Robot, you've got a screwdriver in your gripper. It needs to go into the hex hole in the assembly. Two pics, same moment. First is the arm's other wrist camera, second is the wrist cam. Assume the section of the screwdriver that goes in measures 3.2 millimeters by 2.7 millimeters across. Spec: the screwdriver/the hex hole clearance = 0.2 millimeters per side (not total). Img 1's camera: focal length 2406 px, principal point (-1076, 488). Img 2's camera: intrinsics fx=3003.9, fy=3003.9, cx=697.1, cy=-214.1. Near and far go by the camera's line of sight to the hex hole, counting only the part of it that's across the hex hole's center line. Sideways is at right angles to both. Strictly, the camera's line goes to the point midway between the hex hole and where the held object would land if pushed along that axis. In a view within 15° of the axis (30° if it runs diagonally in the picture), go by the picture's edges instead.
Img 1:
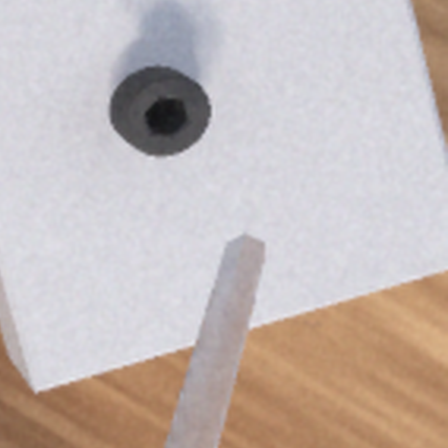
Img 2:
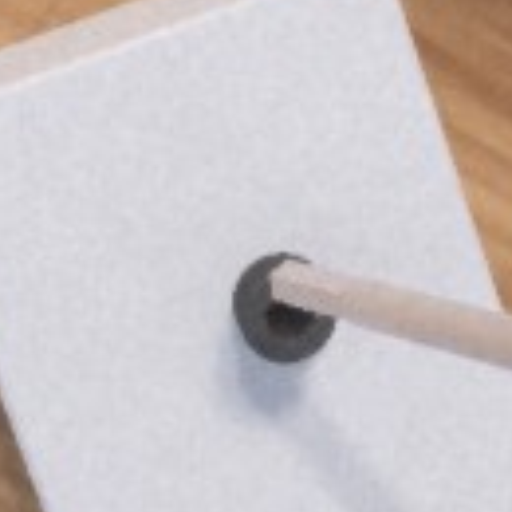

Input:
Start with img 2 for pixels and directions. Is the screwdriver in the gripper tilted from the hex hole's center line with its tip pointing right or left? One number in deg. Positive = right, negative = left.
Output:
-21

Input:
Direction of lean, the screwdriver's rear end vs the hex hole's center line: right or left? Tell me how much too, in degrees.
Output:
21° right

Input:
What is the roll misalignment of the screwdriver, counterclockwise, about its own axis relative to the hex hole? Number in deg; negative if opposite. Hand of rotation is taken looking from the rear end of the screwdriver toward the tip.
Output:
-13

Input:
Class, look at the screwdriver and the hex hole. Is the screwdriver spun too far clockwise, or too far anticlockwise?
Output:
clockwise

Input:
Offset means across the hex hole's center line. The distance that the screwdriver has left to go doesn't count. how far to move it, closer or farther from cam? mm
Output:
farther, 8.1 mm
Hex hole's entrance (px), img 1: (167, 116)
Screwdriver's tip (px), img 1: (245, 251)
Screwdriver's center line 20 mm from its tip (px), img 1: (218, 347)
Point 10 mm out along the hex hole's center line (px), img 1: (199, 139)
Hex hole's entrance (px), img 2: (289, 318)
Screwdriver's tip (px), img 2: (288, 281)
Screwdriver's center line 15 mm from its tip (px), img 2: (400, 312)
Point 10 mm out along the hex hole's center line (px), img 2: (311, 362)
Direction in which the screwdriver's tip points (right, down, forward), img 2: [-0.58, 0.01, 0.81]
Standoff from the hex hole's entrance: 16.2 mm
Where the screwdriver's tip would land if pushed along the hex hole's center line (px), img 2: (254, 216)
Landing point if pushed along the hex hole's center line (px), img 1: (190, 206)

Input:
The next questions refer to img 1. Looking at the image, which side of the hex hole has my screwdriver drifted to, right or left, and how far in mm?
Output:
Right, 3.1 mm

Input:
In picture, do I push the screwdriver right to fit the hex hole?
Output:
No
